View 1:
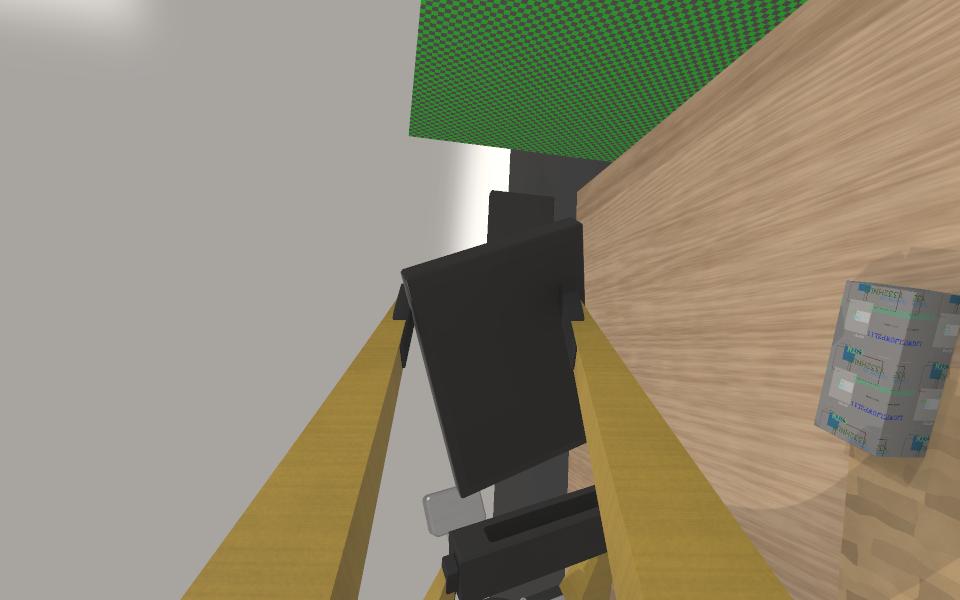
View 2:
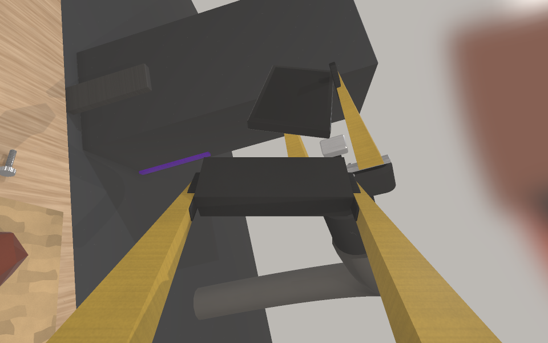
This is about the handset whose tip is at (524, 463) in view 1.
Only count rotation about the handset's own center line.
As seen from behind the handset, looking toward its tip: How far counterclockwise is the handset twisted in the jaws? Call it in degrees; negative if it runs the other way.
24
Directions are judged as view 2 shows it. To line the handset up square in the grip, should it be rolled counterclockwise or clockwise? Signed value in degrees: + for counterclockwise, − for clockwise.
24
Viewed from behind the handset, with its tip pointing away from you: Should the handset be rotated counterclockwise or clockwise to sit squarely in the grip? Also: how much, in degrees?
clockwise, 24°
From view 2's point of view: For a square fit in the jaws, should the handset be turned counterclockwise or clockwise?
counterclockwise
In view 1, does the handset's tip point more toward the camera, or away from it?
away
